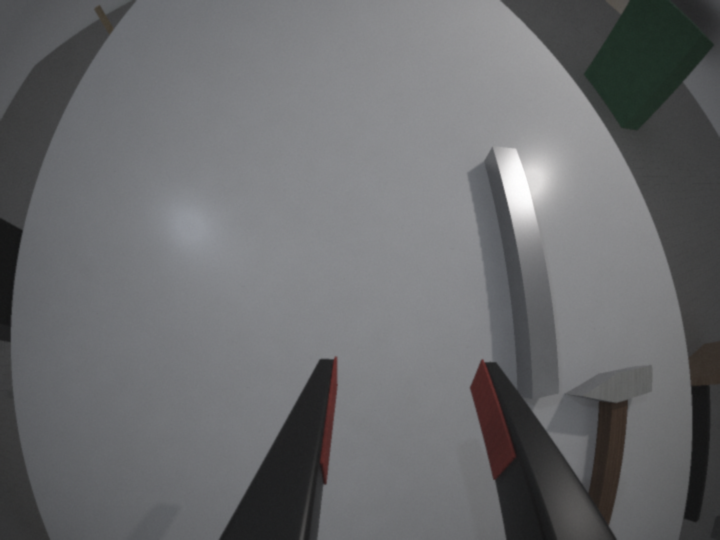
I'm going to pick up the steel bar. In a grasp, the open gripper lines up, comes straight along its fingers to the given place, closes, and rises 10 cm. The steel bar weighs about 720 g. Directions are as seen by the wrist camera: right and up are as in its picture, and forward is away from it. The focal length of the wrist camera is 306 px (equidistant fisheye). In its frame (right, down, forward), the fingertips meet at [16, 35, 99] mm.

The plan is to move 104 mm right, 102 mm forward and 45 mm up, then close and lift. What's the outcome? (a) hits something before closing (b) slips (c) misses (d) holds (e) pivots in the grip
d

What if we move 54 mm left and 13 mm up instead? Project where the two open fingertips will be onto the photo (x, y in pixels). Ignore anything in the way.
[190, 327] and [317, 340]

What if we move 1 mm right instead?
[341, 371] and [478, 373]
